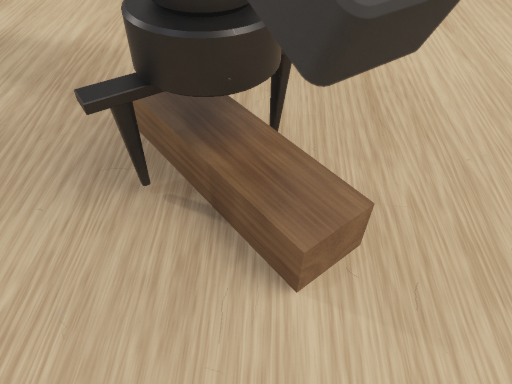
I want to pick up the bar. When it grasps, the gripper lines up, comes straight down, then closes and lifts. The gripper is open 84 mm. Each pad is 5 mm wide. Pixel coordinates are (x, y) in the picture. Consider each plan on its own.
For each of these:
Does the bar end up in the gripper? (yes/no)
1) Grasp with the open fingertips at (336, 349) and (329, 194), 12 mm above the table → no
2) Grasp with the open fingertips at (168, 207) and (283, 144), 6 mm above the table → yes
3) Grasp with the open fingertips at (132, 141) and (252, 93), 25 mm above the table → yes
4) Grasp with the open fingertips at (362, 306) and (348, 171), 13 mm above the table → no
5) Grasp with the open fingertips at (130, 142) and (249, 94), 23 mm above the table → yes
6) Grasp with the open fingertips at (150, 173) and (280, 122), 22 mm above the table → yes
